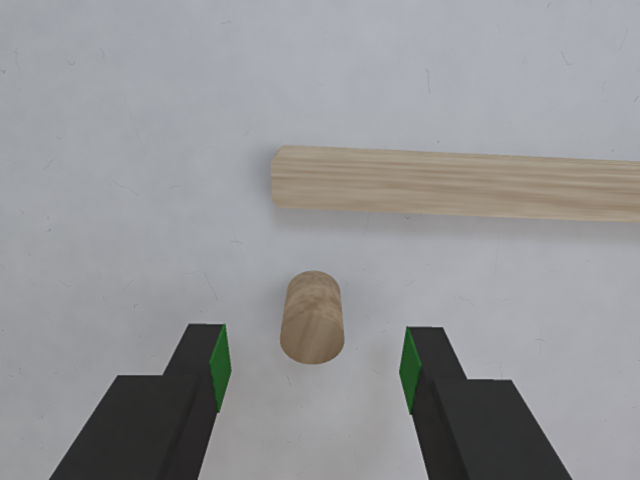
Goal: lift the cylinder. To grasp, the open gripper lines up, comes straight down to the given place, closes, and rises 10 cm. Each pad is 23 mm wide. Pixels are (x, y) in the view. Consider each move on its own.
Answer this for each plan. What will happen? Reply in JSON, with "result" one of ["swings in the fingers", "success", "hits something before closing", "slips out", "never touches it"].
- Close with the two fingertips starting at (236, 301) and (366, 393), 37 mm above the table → {"result": "never touches it"}
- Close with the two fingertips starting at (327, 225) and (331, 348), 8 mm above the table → {"result": "hits something before closing"}
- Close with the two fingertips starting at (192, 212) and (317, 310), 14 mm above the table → {"result": "hits something before closing"}
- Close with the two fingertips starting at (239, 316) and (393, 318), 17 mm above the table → {"result": "success"}
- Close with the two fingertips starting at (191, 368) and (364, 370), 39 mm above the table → {"result": "never touches it"}
